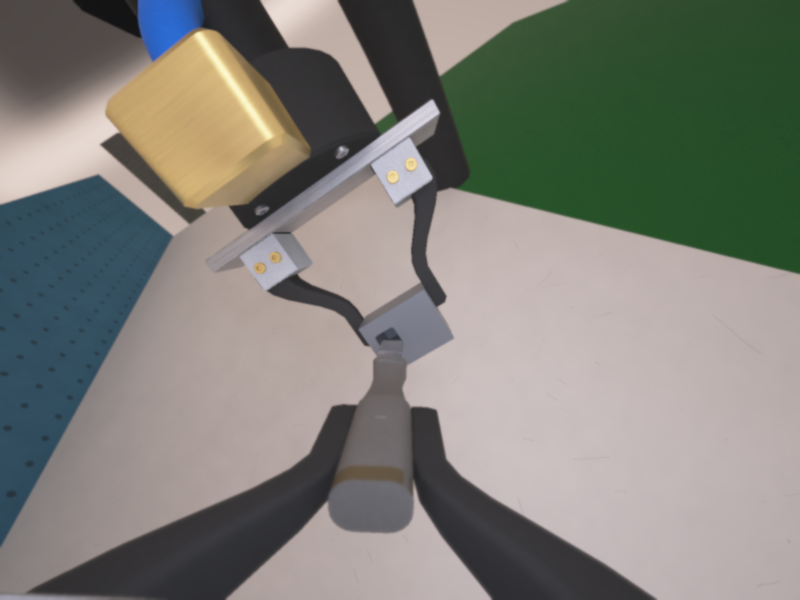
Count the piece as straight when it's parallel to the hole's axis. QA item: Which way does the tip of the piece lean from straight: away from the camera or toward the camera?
The tip leans 2° away from the camera.
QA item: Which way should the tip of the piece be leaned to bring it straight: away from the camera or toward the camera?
The tip should be leaned 2° toward the camera.
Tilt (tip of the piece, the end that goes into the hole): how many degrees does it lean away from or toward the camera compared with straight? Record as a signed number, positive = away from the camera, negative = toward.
2°
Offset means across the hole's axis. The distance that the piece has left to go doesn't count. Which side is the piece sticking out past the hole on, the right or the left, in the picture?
right
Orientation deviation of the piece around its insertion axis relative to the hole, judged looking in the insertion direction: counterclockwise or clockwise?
clockwise
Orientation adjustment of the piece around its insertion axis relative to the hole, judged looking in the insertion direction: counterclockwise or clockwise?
counterclockwise
